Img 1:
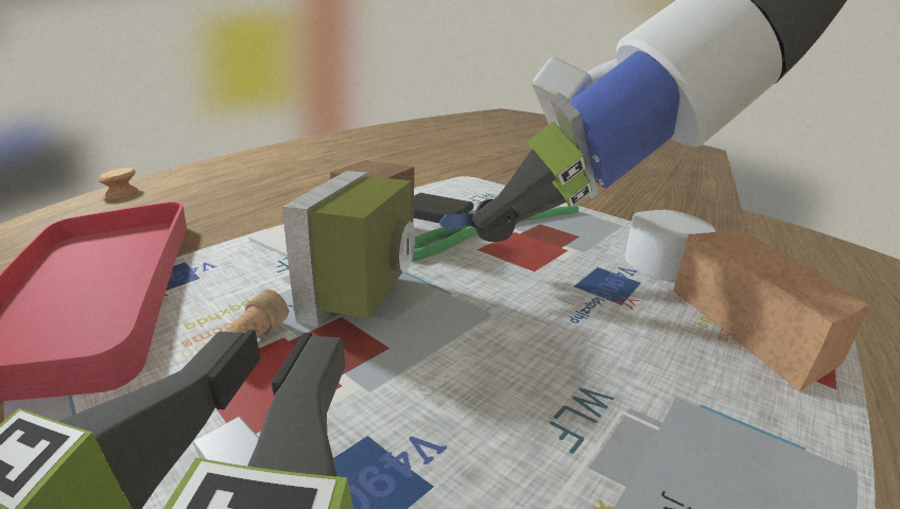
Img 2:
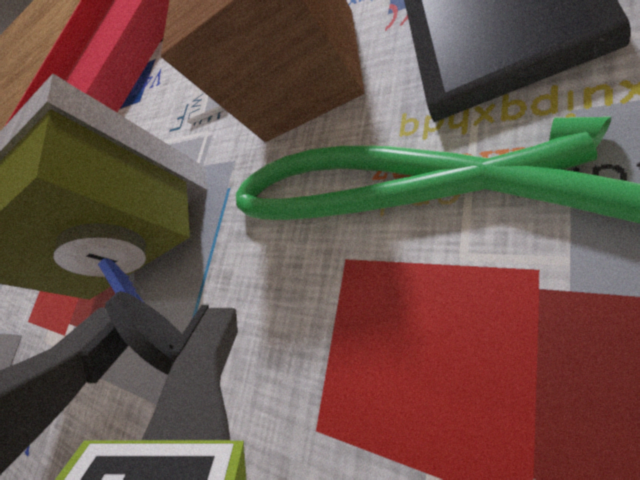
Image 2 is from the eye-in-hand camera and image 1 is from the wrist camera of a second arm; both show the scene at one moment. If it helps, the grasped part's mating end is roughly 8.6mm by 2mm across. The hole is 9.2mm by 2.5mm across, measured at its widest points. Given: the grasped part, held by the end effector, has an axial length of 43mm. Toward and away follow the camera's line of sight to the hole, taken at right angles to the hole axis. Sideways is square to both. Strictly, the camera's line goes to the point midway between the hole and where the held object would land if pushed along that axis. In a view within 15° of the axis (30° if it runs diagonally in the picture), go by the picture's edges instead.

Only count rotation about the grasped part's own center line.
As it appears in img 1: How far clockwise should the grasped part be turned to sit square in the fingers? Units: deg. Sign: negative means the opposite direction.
-24
